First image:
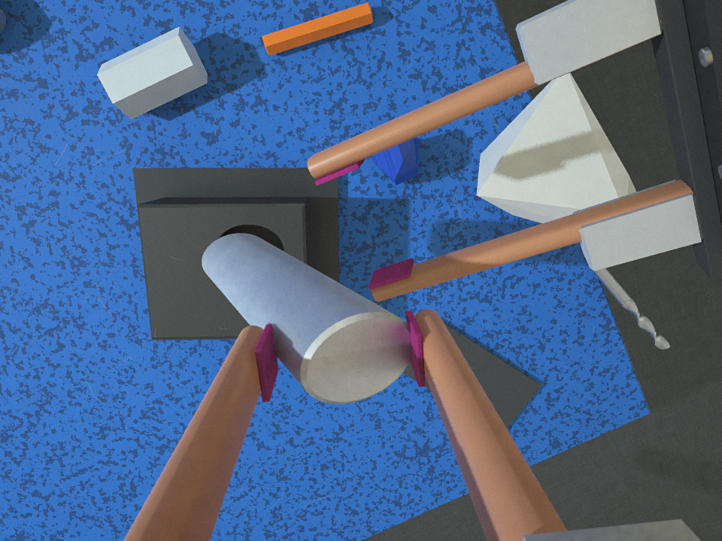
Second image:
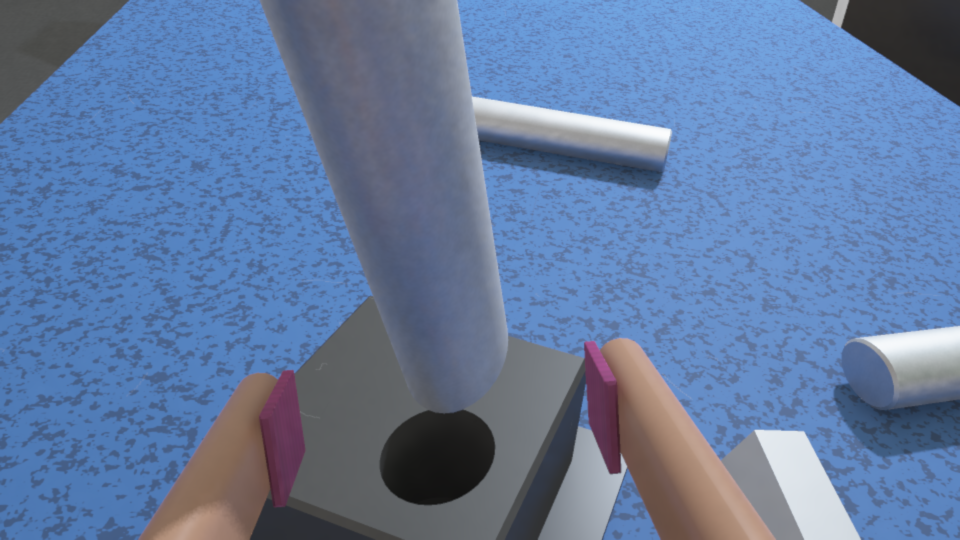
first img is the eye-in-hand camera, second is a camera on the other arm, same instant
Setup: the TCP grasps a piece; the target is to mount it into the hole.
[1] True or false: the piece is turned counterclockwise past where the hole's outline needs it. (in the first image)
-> True

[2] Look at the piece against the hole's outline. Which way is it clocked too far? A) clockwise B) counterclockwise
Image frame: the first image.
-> B

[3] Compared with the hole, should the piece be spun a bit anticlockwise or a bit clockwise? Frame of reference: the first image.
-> clockwise

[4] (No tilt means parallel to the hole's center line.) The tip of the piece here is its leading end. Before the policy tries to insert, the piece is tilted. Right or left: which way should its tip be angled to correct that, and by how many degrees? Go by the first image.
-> Right, 26 degrees

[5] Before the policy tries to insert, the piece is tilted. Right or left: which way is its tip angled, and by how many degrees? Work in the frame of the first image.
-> Left, 26 degrees

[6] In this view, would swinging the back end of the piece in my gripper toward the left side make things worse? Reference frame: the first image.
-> No

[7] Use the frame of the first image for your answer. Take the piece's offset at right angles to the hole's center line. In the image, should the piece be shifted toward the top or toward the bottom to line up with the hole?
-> Toward the bottom

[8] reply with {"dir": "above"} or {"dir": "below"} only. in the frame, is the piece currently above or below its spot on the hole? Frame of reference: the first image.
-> {"dir": "above"}

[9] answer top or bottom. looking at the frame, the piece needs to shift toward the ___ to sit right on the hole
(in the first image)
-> bottom
